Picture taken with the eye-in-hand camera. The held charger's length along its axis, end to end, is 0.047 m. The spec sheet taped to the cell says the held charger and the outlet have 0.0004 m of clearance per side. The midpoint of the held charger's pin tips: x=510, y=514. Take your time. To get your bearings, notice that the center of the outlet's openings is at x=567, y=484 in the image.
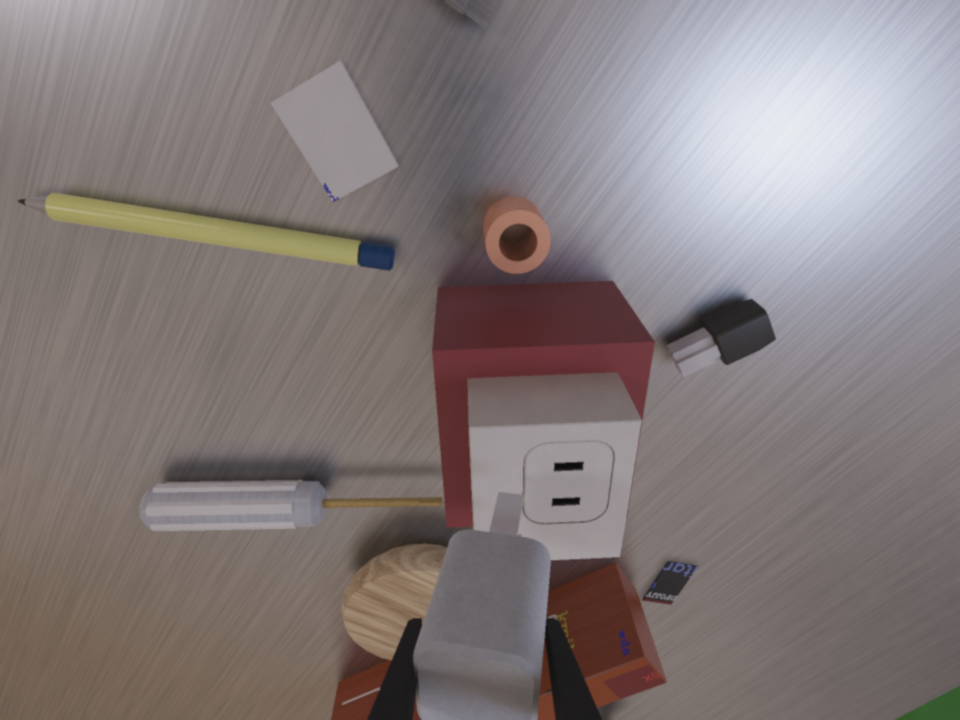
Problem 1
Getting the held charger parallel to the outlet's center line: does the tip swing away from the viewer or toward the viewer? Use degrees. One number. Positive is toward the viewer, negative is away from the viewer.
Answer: 7
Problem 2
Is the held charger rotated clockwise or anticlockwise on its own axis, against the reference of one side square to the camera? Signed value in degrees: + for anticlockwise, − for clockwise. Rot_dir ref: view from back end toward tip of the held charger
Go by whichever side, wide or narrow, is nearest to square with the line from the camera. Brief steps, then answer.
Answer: Across its tip, its midline runs from x=498, y=513 to x=522, y=516
Square to the camera, that would run from x=498, y=511 to x=522, y=517
So it's rolled about 7° anticlockwise
So: 7
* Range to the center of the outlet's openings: 14.7 cm
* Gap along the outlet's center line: 9.7 mm
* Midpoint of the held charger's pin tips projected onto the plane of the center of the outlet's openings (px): x=507, y=487
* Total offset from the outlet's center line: 16.2 mm
